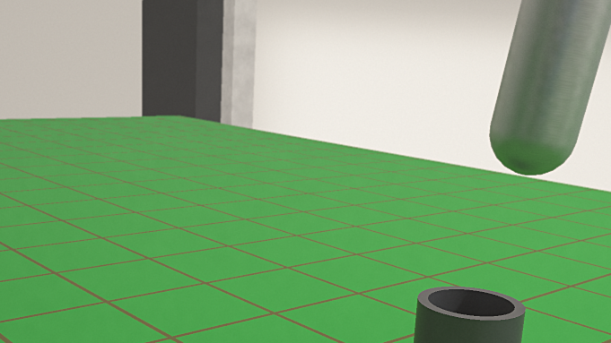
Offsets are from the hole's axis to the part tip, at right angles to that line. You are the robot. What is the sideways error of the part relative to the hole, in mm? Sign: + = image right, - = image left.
+9.4 mm

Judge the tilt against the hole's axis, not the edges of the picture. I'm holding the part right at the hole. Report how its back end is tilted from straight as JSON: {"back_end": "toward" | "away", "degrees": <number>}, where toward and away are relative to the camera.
{"back_end": "toward", "degrees": 3}

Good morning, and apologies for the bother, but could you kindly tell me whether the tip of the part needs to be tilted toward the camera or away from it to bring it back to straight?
Toward

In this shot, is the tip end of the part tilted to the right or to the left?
It's tilted to the left.
